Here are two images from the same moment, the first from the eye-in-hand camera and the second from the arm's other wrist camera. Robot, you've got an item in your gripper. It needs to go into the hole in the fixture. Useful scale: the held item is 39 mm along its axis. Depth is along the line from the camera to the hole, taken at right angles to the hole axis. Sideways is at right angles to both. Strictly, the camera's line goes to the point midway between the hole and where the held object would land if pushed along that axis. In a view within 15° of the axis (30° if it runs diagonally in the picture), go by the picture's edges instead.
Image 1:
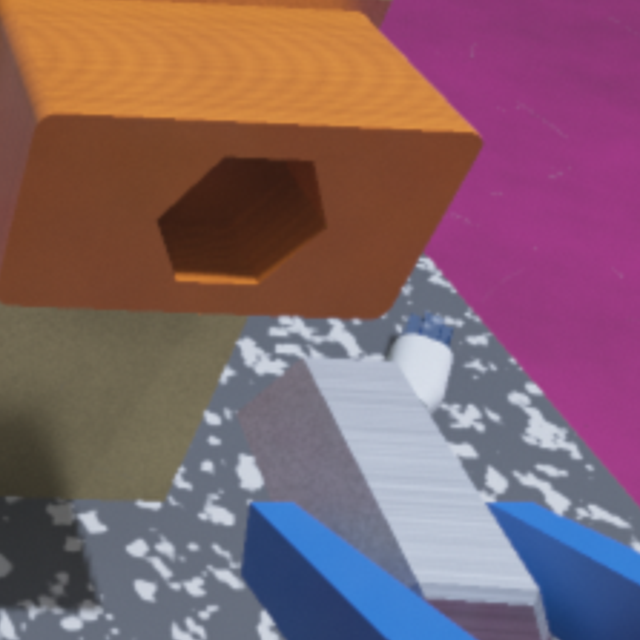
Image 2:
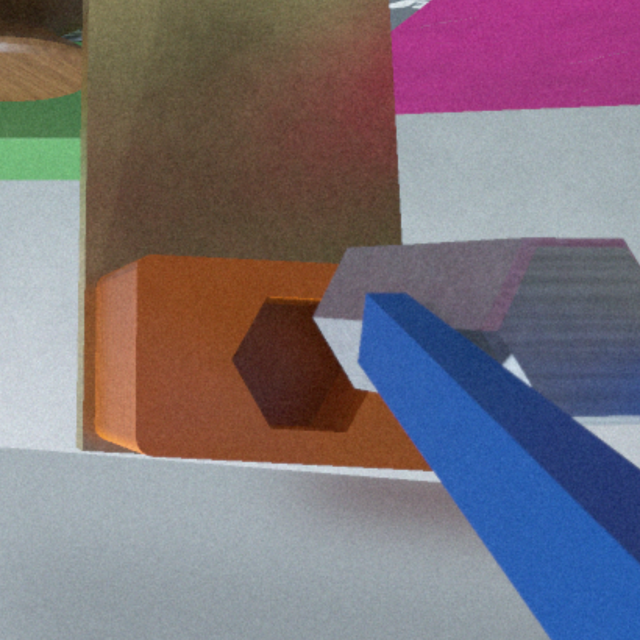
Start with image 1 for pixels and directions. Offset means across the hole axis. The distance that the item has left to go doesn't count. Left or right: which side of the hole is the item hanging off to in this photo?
left
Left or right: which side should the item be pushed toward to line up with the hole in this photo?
right
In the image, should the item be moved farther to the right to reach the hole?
Yes
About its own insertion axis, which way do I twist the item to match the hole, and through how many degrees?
Clockwise, through 3 degrees.
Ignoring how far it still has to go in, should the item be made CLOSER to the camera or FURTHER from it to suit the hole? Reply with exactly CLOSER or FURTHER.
CLOSER
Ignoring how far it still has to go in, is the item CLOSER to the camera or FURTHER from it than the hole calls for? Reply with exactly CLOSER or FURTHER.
FURTHER
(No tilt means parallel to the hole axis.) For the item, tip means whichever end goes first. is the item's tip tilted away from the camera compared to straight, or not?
yes
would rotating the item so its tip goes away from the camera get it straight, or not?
no
